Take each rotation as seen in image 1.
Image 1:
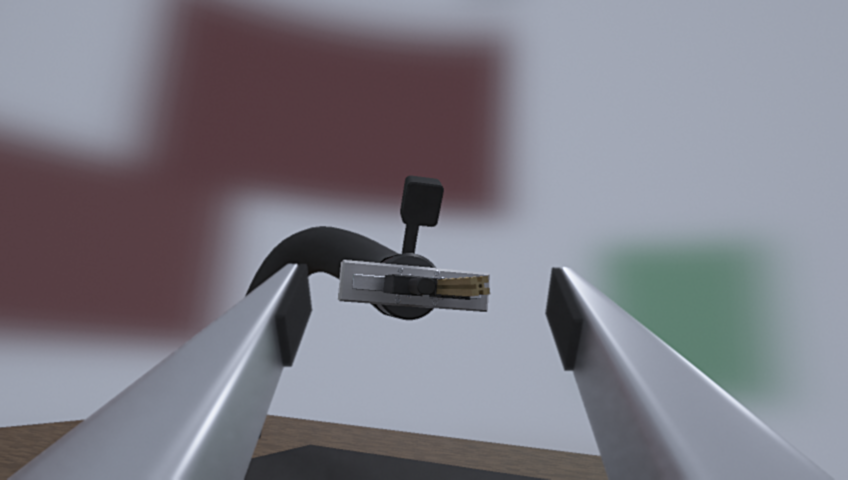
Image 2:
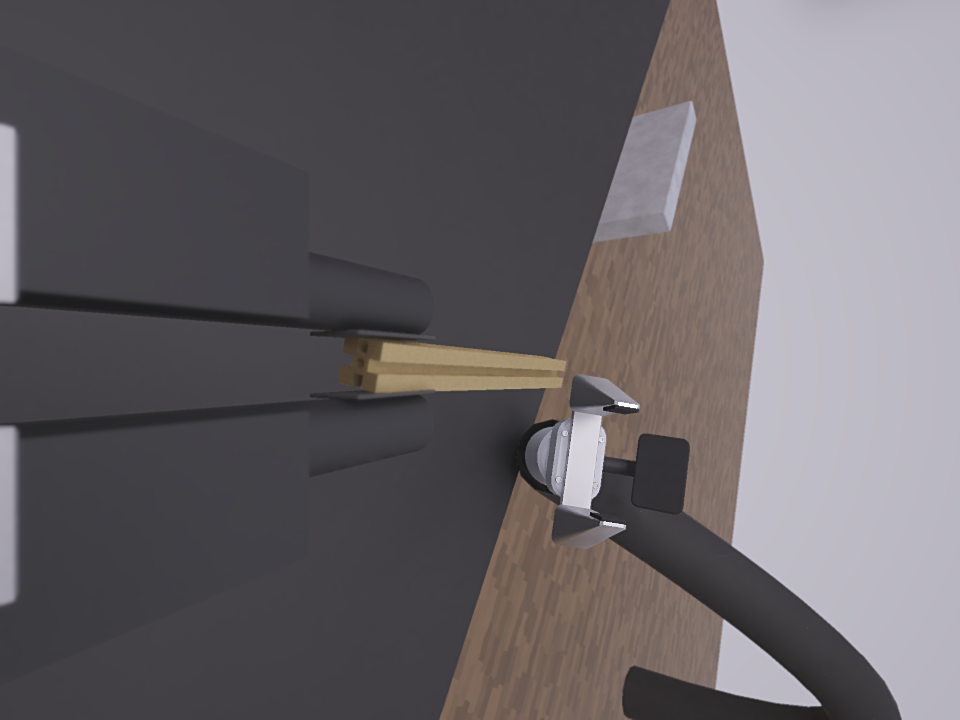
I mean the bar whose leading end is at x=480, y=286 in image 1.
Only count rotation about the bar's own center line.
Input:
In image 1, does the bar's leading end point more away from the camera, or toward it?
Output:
toward
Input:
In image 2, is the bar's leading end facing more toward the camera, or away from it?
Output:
away
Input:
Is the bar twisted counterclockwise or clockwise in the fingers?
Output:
counterclockwise
